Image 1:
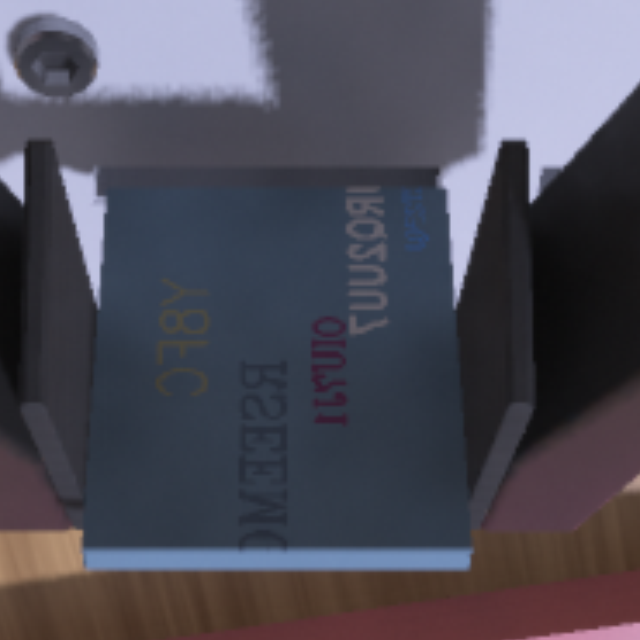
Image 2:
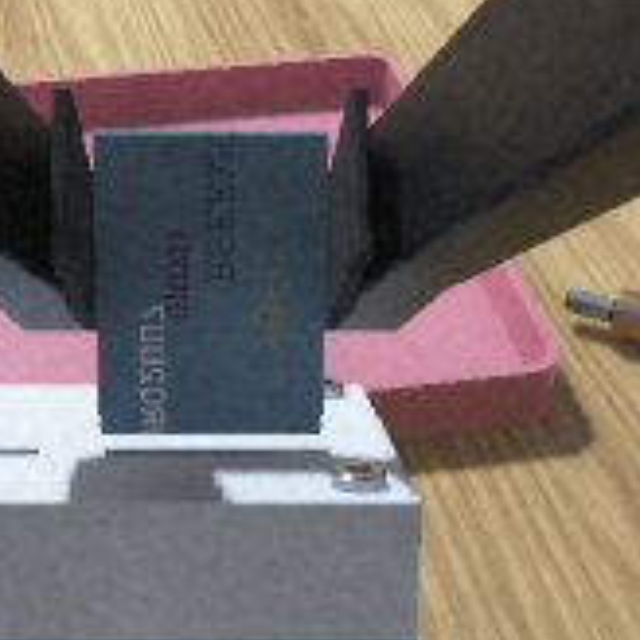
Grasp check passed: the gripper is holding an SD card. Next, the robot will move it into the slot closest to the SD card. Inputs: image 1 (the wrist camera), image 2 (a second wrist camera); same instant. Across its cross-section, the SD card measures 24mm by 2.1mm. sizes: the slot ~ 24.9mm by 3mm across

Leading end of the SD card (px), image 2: x=210, y=431
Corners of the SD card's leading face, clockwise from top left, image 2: x=100, y=428, x=320, y=428, x=322, y=434, x=98, y=434
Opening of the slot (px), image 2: x=217, y=451
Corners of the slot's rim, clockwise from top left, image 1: x=92, y=169, x=439, y=169, x=436, y=200, x=95, y=200
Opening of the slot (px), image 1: x=266, y=185
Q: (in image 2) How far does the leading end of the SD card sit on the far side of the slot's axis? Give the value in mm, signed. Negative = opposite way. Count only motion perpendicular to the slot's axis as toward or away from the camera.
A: -1.4
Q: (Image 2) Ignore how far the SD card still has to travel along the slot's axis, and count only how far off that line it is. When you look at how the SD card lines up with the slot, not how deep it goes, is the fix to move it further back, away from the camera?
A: Yes
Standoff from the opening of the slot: 2.6 mm
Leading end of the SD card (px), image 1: x=276, y=197
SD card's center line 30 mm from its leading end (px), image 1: x=276, y=535
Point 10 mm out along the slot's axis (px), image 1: x=265, y=285
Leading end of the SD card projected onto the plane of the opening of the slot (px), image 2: x=210, y=454
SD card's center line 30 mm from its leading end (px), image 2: x=210, y=150
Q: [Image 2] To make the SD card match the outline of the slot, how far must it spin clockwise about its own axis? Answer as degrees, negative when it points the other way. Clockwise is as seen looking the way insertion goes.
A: 0
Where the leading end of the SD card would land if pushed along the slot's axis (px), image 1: x=276, y=171
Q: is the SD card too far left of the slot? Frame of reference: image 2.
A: yes
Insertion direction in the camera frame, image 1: [0.00, -0.83, 0.55]
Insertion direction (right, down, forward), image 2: [0.00, 0.97, 0.24]
